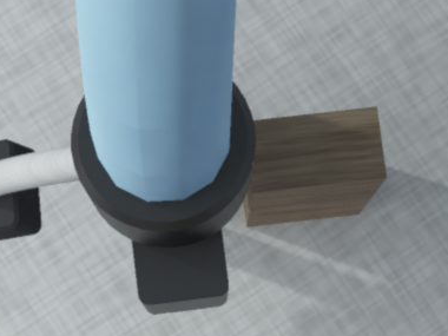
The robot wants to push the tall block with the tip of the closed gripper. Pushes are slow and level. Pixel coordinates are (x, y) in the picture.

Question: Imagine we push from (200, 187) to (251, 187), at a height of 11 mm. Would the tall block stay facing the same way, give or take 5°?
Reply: Yes.
